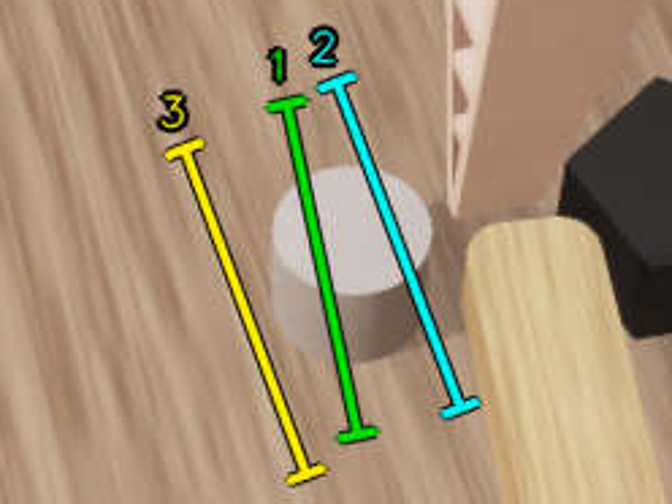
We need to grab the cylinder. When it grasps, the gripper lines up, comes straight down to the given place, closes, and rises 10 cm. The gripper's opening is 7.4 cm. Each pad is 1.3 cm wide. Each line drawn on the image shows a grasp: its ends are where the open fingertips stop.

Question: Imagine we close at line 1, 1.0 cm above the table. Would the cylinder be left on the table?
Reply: No.
